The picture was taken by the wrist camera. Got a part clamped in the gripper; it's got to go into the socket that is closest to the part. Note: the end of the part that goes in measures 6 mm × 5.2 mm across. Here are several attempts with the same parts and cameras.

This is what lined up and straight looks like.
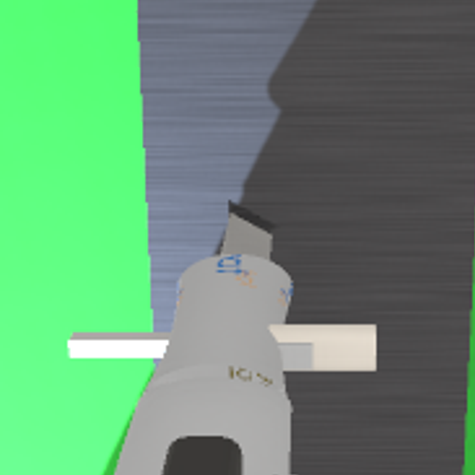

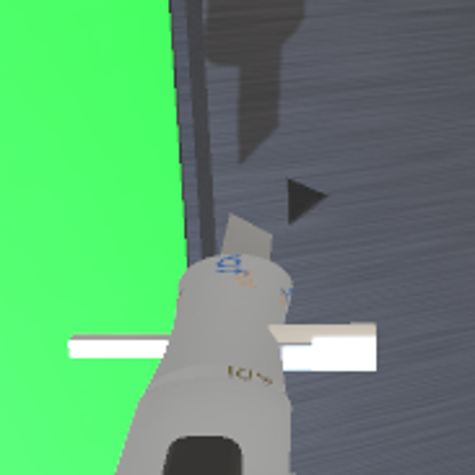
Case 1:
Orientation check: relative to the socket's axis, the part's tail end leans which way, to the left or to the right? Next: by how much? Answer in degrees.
Left, 21.3°
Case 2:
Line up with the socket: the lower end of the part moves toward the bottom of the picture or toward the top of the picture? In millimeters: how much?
0 mm
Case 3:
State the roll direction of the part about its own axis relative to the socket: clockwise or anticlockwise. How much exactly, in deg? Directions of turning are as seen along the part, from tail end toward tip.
Clockwise, 1.3°
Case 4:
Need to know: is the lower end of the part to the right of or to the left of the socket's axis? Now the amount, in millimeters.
Left, 12 mm
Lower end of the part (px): [244, 234]
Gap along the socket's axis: 10 mm

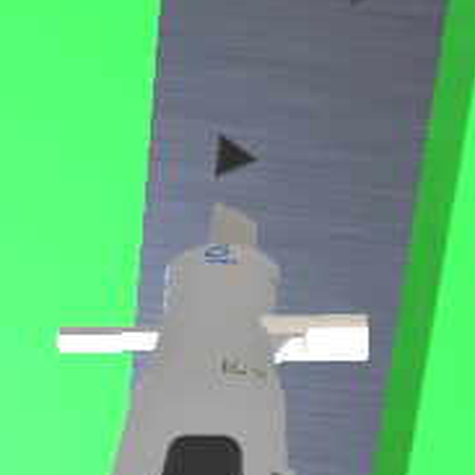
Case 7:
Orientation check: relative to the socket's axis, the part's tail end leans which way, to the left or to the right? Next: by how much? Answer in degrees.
Right, 2.2°
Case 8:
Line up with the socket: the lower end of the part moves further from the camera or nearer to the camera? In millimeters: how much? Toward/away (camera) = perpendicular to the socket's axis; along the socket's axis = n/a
Further, 1 mm
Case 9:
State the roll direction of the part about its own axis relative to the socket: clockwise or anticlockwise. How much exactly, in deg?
Anticlockwise, 6.9°
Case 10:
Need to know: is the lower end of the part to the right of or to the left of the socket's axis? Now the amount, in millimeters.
Right, 2 mm
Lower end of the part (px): [229, 221]
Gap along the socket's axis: 29 mm

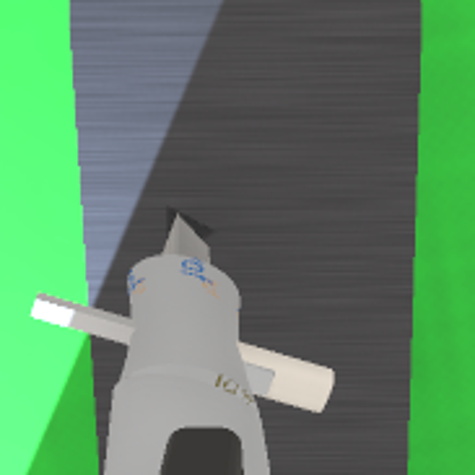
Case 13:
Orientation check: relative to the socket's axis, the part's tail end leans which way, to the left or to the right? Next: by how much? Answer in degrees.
Right, 5.5°
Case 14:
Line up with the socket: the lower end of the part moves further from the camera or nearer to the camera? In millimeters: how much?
0 mm
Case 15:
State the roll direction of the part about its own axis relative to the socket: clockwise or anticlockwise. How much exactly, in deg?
Clockwise, 21.5°
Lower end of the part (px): [182, 238]
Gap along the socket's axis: 2 mm

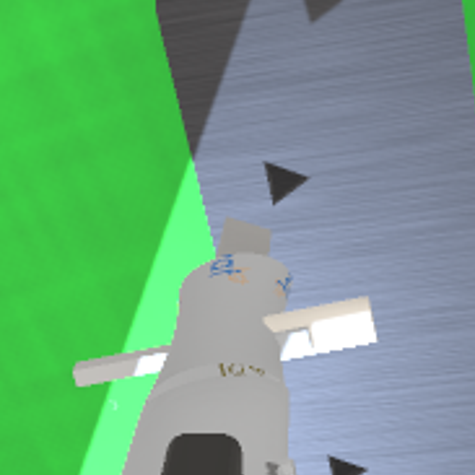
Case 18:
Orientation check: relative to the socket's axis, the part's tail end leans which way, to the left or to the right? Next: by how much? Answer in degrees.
Right, 3.1°
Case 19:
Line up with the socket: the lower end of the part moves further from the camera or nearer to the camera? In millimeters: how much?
Further, 2 mm
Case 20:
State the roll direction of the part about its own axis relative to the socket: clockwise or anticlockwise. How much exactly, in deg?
Anticlockwise, 1.9°
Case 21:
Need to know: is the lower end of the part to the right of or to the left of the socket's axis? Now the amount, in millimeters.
Left, 3 mm
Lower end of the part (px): [244, 234]
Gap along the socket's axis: 23 mm
